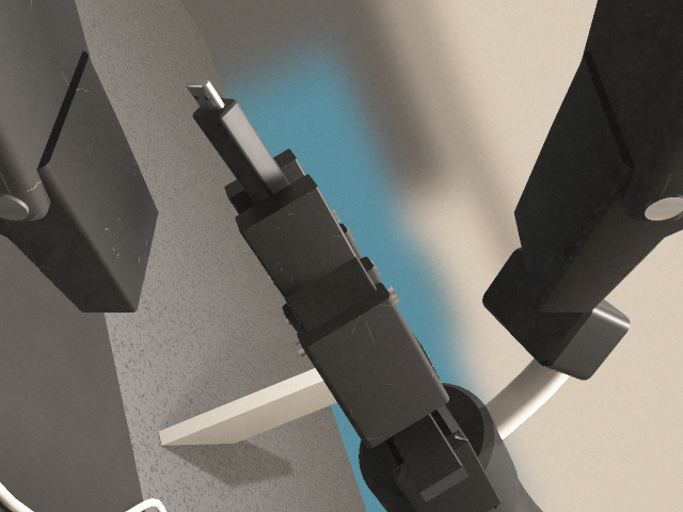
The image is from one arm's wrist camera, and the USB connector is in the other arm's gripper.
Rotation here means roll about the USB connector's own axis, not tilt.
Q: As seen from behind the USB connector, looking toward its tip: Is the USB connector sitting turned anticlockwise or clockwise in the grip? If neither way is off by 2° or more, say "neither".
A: Clockwise
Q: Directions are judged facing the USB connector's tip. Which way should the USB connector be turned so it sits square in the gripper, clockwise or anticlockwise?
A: Clockwise
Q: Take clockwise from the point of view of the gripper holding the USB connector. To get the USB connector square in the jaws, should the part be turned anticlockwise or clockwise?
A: Anticlockwise
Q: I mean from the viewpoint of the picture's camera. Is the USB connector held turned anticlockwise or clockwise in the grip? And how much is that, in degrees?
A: Anticlockwise, 30°
